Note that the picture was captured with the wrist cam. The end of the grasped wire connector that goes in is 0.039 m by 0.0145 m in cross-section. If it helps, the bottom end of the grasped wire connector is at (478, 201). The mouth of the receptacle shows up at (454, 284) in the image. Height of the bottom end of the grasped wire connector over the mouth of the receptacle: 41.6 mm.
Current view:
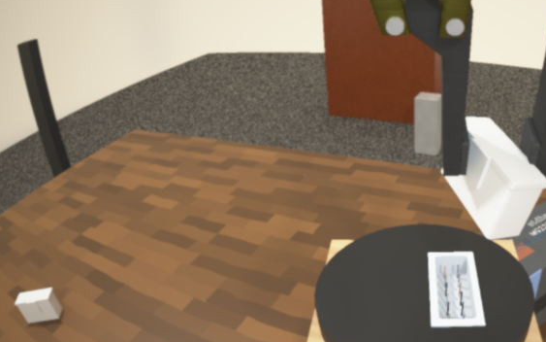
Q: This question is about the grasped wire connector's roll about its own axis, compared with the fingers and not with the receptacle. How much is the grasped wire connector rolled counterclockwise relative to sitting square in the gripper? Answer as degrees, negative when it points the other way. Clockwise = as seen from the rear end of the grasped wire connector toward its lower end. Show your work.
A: Across its lower end, its midline runs from (461, 202) to (493, 200)
Square in the fingers, that would run from (459, 197) to (496, 205)
So it's rolled about 22° counterclockwise
So: +22

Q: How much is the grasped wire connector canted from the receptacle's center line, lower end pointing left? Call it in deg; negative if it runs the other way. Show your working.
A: Lower end at (478, 201)
20 mm back along its center line: (496, 157)
If it were straight, that would be at (482, 152)
The difference has a component of 14.4 px right
At about 2.87 px/mm, that's 14.4 / 2.87 = 5.0 mm
Its rear end leans asin(5.0 / 20) = 14° that way, so its lower end points left
So: +14

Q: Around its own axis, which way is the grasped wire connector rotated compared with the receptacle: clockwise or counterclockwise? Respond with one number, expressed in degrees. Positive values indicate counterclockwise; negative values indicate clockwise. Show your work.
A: Across its lower end, its midline runs from (461, 202) to (493, 200)
Matched to the receptacle, that would run from (459, 197) to (496, 205)
So it's rolled about 23° counterclockwise
So: +23

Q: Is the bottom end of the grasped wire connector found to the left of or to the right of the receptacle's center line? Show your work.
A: Lower end at (478, 201), receptacle at (454, 284)
Gap along the axis ≈ 41.6 mm
Pushed straight in, it lands at (469, 284)
Its miss has a component of 15.5 px right
Scale that way ≈ 2.35 px/mm
Offset = 15.5 / 2.35 = 6.6 mm
So: Right

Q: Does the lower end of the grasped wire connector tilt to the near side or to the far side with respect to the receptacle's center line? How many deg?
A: Far side, 4°
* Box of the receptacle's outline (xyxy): [434, 255, 477, 319]
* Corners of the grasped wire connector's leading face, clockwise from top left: (439, 170), (470, 169), (520, 235), (487, 240)
